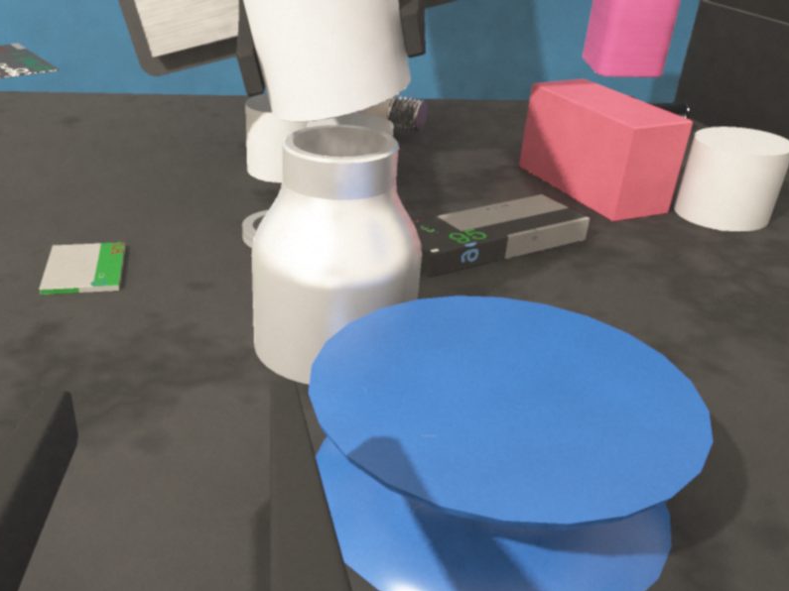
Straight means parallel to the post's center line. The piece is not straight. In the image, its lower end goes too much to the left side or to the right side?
right
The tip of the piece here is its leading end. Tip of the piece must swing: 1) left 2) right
1
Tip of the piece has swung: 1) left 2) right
2
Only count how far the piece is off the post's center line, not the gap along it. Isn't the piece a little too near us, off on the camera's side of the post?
Yes
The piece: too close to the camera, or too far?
Too close
